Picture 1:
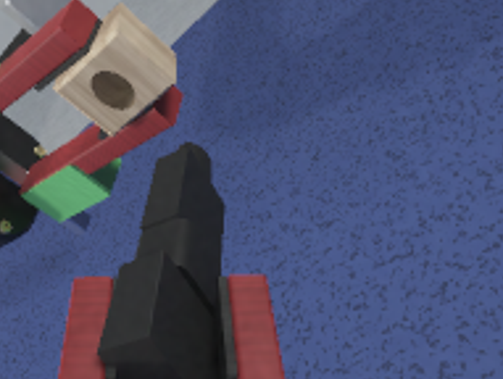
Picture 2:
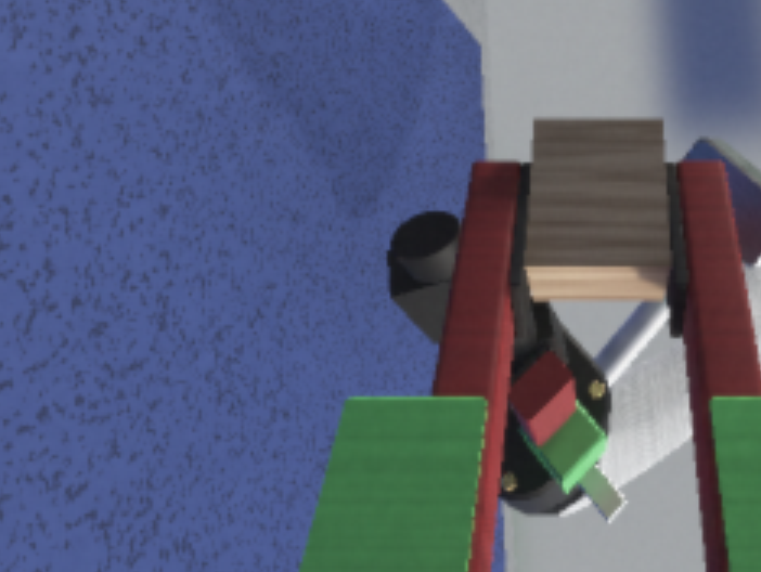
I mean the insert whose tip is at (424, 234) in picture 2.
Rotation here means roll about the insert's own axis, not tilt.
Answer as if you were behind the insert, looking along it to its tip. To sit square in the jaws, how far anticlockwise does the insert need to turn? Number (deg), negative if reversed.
-29

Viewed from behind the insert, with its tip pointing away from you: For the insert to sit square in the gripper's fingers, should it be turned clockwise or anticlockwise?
Clockwise

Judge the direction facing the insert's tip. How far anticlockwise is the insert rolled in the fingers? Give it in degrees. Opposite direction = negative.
-29

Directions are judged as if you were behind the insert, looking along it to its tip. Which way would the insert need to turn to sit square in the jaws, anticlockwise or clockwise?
Clockwise
